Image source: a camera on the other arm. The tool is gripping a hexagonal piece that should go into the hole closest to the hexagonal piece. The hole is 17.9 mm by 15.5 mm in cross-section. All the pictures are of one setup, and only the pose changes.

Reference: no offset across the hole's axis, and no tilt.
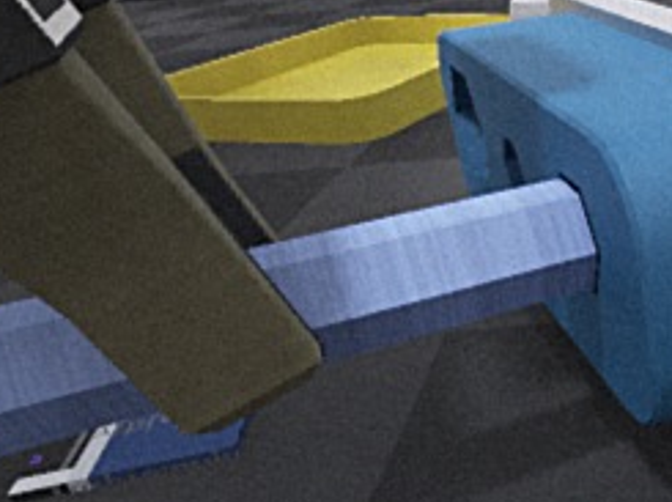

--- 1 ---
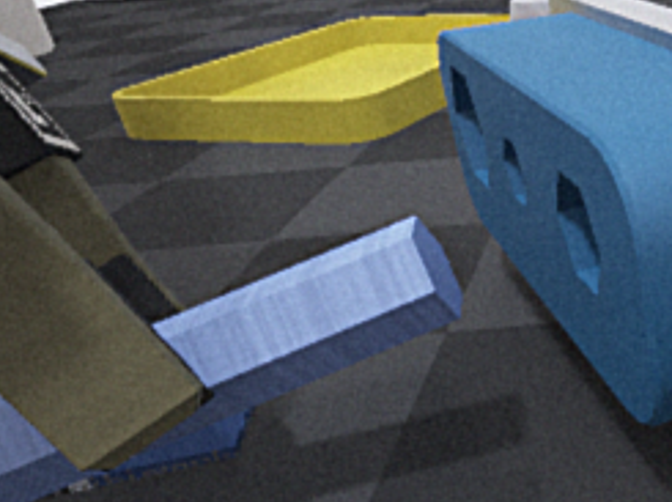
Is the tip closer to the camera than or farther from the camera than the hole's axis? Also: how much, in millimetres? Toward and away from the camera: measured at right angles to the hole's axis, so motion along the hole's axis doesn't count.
Farther, 10 mm
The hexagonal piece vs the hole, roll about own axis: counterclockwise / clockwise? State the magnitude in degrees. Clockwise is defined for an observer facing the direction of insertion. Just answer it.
Counterclockwise, 2.6°
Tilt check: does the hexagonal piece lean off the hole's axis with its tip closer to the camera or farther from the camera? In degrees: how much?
Closer, 19.1°
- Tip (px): (438, 267)

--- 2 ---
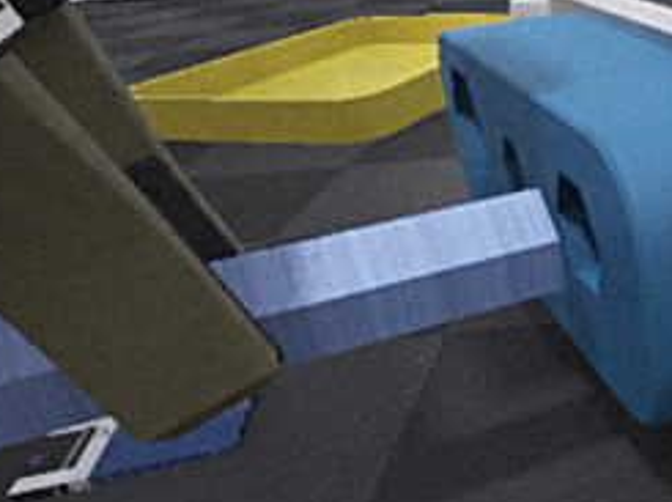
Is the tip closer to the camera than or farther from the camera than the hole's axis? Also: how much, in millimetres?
Farther, 1 mm
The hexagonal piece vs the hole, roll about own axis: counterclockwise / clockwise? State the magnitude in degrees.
Counterclockwise, 18.8°
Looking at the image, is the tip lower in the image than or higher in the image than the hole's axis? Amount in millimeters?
0 mm
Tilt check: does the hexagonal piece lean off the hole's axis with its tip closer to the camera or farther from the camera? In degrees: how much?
0.0°
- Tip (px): (544, 238)

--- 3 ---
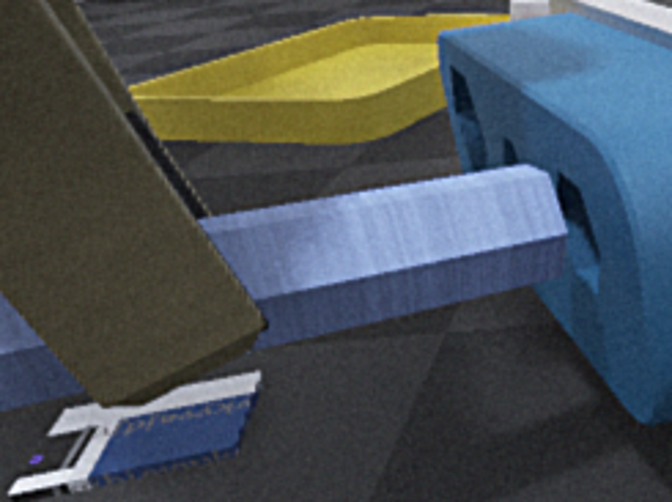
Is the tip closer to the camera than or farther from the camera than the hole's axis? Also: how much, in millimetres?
Closer, 4 mm
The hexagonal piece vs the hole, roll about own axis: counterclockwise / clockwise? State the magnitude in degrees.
Counterclockwise, 6.0°
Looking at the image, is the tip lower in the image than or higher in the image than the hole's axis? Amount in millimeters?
Higher, 3 mm
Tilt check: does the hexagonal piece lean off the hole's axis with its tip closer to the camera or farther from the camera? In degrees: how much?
Farther, 5.4°
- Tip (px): (544, 220)

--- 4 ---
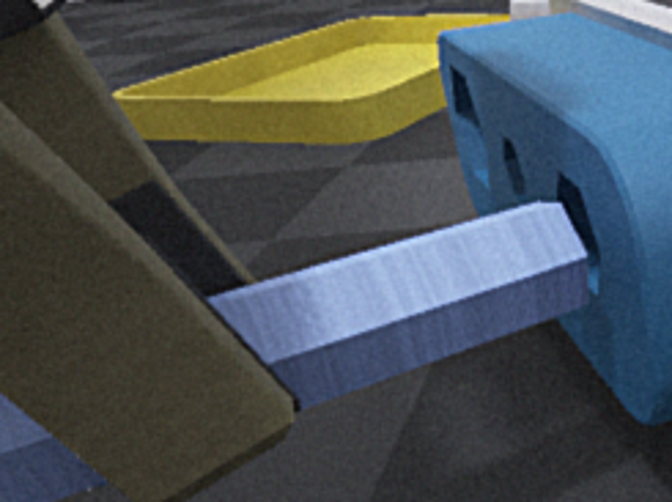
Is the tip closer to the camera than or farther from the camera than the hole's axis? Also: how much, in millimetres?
Closer, 5 mm
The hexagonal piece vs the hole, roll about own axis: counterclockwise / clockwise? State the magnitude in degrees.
Counterclockwise, 15.3°
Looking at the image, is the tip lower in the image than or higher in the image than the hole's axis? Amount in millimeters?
Lower, 2 mm
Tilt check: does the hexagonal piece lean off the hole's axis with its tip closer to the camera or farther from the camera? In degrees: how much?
Farther, 7.1°
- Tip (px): (562, 252)

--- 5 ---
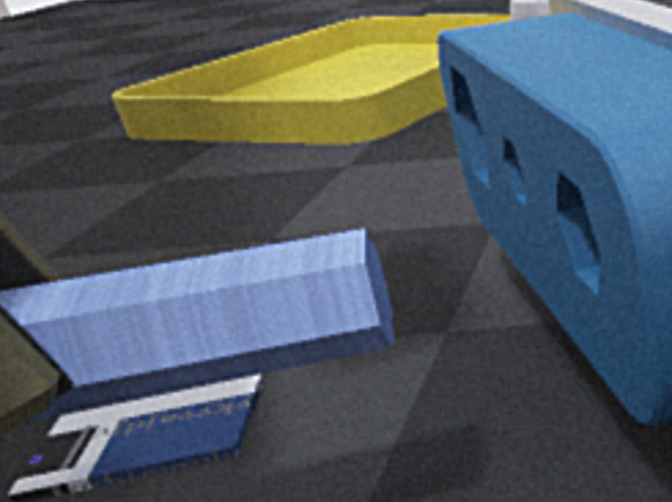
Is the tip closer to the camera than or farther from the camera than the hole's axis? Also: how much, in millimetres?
Farther, 3 mm
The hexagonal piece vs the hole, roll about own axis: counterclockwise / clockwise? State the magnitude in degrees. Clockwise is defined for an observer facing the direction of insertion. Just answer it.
Clockwise, 10.2°
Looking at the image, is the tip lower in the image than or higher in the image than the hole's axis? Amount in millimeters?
Lower, 1 mm
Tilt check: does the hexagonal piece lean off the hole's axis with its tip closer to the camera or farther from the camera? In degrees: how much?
Closer, 9.6°
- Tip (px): (379, 288)

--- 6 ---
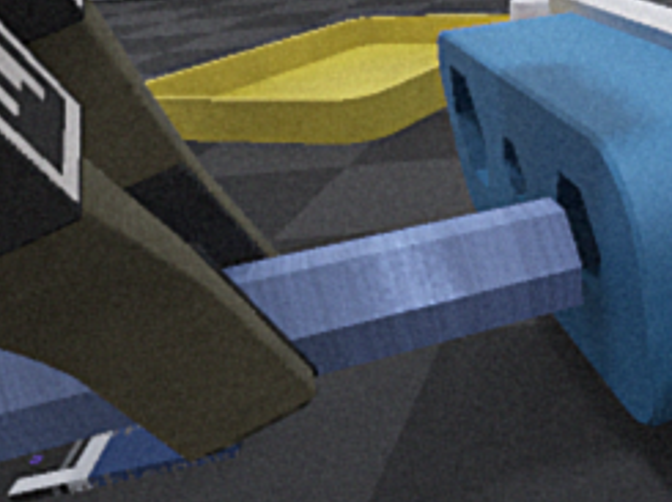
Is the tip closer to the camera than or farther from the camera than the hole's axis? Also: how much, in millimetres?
Farther, 1 mm
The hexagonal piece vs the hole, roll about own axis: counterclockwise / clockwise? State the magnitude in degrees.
Counterclockwise, 5.4°
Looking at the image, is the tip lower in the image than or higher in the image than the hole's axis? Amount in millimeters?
Lower, 2 mm
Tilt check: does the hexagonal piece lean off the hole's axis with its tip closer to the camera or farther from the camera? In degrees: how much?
Closer, 2.2°
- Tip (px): (565, 250)

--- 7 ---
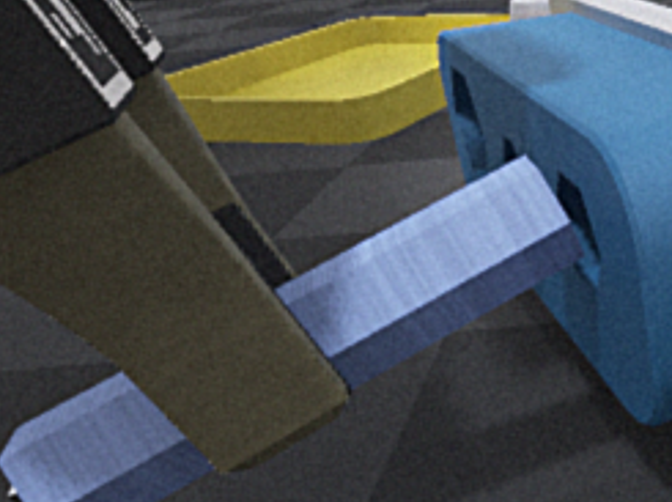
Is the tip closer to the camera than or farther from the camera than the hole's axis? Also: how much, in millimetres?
Closer, 2 mm
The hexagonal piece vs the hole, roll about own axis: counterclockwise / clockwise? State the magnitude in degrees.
Counterclockwise, 4.0°
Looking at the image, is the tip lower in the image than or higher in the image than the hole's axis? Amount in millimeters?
Higher, 4 mm
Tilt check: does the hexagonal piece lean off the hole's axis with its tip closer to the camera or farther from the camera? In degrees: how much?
Closer, 9.5°
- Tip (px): (555, 205)
